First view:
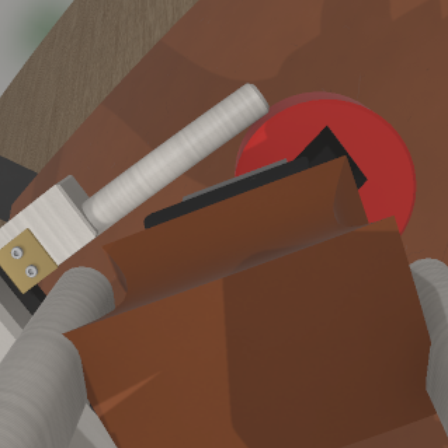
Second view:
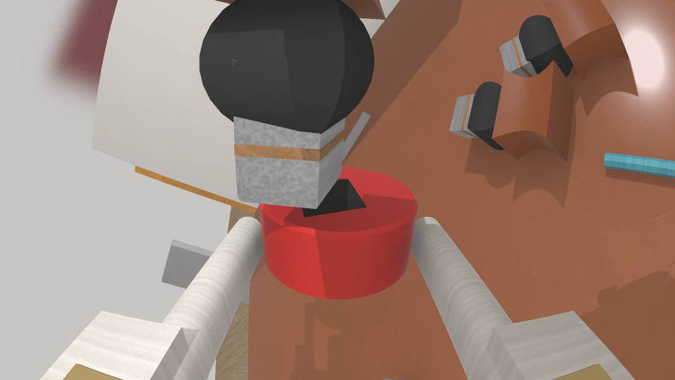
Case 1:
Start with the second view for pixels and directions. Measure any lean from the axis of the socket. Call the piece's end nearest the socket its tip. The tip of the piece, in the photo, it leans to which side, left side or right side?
left
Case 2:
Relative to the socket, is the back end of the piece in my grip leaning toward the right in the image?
Yes
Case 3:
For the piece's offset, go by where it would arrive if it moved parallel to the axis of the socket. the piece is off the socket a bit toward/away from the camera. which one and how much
toward, 19.7 mm
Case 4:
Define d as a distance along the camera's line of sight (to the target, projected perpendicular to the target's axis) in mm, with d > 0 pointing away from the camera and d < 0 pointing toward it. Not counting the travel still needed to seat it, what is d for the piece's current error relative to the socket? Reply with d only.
-19.7
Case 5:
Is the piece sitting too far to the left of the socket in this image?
Yes
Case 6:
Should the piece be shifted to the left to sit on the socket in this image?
No
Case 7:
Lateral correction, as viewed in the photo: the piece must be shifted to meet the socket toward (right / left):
Right
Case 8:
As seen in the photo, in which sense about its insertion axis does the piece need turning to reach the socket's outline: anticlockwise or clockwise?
anticlockwise
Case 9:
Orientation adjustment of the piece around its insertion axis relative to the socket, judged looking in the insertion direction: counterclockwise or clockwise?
counterclockwise
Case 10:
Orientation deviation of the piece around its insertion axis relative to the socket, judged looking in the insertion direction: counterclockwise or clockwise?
clockwise
